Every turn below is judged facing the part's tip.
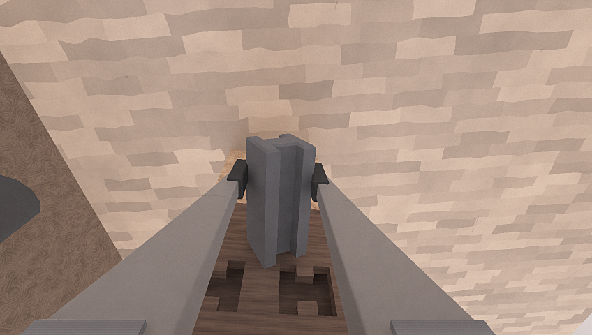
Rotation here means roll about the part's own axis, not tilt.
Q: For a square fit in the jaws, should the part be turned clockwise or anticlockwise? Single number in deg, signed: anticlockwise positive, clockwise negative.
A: +27

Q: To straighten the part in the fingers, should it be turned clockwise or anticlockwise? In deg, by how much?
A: Anticlockwise, 27 degrees
